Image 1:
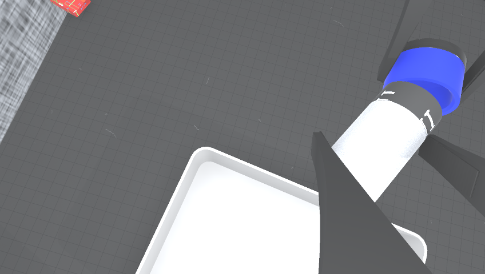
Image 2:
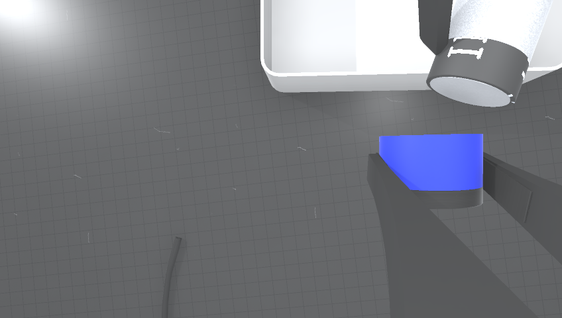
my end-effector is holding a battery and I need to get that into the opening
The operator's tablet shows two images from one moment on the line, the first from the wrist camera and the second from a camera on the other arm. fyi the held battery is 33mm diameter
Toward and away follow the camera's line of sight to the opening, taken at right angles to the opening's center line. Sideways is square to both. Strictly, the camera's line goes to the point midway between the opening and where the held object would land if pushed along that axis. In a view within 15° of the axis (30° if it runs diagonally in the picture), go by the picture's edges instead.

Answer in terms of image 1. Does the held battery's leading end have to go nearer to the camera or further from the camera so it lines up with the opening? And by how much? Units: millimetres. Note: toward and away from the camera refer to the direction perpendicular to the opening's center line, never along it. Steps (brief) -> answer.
Image 1: leading end at (411, 103), opening at (418, 99)
Image 2: leading end at (468, 92), opening at (428, 135)
Let g be the gap along the axis, d the offset away from image 1's camera, and s the offset to the right in image 1
s ≈ -3.0 mm
In image 1 it looks 3.0 mm out along the axis: 0.83 g + 0.56 d = 3.0
In image 2 it looks 16.3 mm out along the axis: 1.0 g = 16.3
Solving: g = 16.3 mm, d = -18.8 mm
Answer: 18.8 mm further
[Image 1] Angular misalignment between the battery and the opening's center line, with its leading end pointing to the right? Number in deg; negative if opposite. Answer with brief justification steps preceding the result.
Leading end at (411, 103)
50 mm back along its center line: (355, 169)
If it were straight, that would be at (392, 188)
The difference has a component of 39.3 px to the left
At about 2.16 px/mm, that's 39.3 / 2.16 = 18.2 mm
Its tail end leans asin(18.2 / 50) = 21° that way, so its leading end points to the right
Answer: 21
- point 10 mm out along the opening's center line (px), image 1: (415, 113)
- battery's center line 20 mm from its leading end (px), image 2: (485, 45)
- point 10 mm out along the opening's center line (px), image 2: (428, 112)
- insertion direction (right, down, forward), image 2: [0.02, 1.00, 0.05]
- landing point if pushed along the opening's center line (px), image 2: (468, 134)
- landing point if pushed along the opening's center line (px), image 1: (416, 80)
